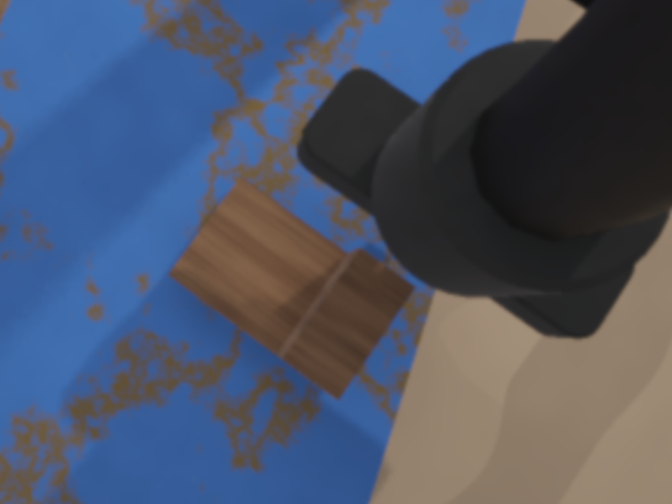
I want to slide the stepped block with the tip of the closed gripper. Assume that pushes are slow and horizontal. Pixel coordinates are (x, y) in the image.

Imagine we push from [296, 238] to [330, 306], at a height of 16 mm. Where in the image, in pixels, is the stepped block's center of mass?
[310, 301]

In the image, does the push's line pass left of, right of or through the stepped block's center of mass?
Right of it

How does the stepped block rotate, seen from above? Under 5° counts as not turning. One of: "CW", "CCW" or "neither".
CW
